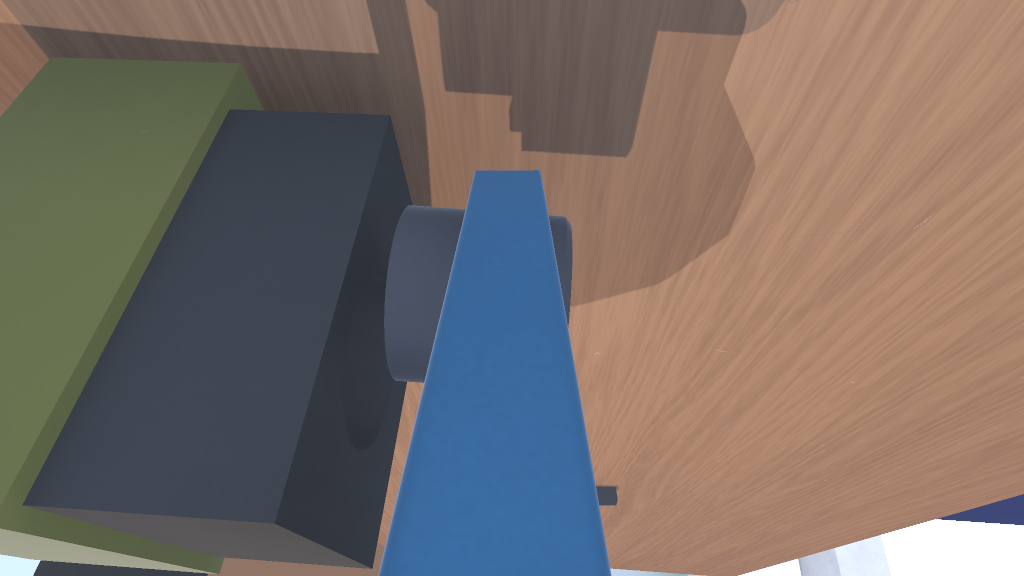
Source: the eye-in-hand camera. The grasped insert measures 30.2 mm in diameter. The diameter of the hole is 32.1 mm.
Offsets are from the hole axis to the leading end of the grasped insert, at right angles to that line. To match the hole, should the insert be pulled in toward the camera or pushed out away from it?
Pushed out
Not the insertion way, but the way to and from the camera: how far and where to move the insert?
9.4 mm farther from the camera
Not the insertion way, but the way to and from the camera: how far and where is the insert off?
9.4 mm too close to the camera
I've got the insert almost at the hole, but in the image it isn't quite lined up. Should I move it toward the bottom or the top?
bottom
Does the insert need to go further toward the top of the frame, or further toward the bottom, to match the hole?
Further toward the bottom
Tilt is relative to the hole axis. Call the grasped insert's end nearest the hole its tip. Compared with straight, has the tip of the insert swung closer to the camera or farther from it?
closer
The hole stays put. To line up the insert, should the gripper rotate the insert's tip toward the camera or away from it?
Rotate the tip 2° away from the camera.
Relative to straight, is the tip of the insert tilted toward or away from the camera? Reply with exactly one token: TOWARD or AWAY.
TOWARD
